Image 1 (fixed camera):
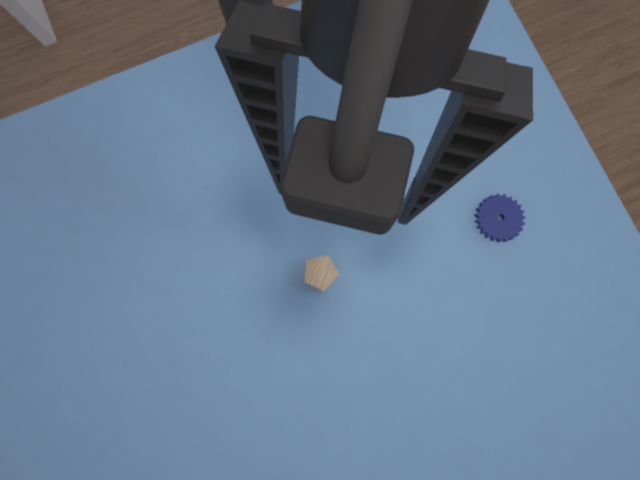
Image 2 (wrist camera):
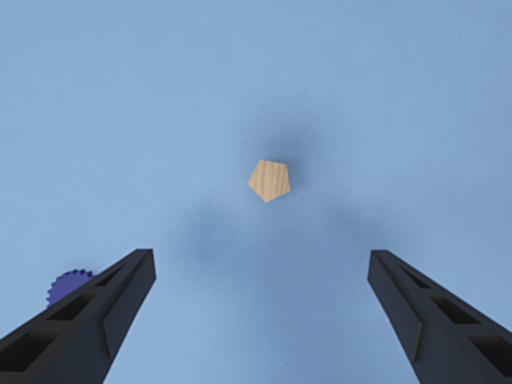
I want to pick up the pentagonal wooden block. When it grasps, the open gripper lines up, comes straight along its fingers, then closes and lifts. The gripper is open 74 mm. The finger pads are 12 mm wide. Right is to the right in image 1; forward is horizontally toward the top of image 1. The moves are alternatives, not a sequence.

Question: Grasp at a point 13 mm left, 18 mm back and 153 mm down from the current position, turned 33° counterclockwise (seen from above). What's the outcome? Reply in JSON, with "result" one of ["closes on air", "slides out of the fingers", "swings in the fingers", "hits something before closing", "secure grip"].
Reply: {"result": "slides out of the fingers"}

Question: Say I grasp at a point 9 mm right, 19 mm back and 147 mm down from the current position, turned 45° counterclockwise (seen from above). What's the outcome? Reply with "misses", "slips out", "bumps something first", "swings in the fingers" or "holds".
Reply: bumps something first

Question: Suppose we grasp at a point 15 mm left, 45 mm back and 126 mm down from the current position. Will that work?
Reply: No.

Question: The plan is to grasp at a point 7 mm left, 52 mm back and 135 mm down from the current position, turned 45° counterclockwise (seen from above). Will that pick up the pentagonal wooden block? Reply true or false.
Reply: false

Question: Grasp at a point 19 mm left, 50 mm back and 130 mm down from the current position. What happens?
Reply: The fingers miss it, and close on air.

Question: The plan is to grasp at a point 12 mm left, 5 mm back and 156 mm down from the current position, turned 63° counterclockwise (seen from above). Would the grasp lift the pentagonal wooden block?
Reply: No.

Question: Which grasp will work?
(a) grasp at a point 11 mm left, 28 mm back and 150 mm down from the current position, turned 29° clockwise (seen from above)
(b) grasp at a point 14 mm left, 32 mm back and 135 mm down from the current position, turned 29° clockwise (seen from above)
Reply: (a)
